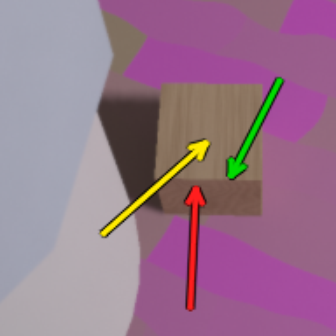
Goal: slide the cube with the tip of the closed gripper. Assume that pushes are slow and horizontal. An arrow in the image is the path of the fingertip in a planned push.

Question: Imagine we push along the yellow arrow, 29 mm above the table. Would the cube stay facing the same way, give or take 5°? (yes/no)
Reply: yes
